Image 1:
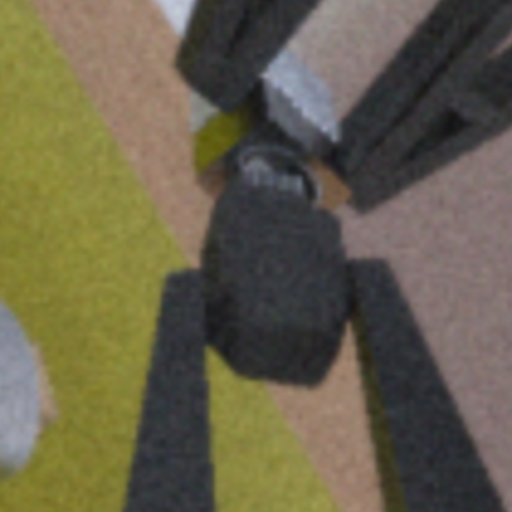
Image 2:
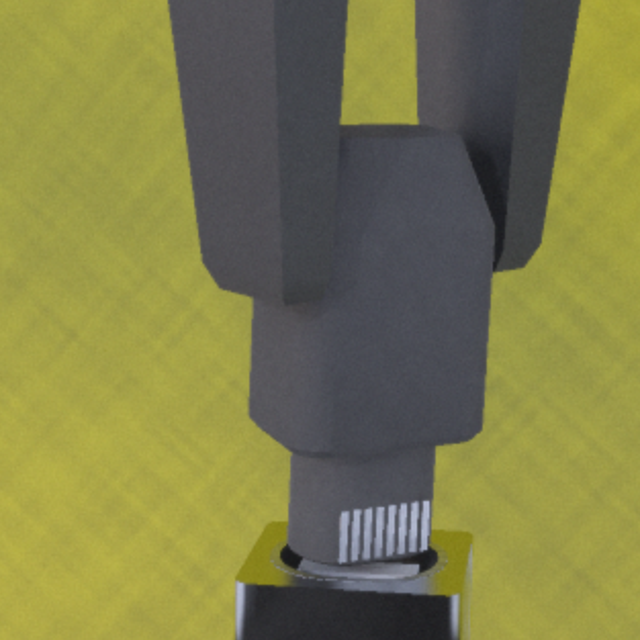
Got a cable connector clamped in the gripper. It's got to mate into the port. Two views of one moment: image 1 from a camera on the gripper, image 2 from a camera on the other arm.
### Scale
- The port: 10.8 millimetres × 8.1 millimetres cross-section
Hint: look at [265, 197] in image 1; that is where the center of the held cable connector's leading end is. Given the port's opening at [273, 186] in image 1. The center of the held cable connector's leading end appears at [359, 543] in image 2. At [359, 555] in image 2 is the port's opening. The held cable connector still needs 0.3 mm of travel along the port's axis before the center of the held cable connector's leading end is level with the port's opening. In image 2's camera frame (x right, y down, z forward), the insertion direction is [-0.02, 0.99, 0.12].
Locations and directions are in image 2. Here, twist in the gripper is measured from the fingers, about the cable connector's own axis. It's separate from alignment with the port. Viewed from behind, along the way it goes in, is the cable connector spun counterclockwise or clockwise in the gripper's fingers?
clockwise
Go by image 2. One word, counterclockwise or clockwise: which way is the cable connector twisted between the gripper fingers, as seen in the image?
clockwise
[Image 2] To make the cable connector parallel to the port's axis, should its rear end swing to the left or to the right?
Left
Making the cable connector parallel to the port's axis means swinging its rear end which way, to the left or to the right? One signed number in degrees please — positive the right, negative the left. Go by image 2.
-2
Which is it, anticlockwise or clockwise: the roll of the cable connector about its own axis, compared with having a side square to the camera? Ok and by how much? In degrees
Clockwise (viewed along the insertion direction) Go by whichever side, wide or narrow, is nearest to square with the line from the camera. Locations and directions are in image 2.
27° anticlockwise
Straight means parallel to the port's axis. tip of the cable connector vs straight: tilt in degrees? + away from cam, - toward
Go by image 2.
+2°
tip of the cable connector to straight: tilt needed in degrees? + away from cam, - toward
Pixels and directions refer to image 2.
-2°
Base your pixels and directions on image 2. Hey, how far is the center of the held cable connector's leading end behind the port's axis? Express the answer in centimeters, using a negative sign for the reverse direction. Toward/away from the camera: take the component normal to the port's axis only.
0.15
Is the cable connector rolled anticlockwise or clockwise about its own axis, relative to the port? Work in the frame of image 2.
Anticlockwise
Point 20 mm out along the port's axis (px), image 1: [287, 296]
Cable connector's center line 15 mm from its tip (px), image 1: [274, 273]
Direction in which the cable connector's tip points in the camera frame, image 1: [-0.07, -0.34, 0.94]
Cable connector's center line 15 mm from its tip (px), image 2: [370, 331]
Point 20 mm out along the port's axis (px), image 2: [364, 265]
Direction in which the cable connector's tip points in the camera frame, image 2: [-0.06, 0.99, 0.15]
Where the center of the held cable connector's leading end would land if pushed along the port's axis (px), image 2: [359, 548]
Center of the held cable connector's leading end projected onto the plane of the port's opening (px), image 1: [264, 195]
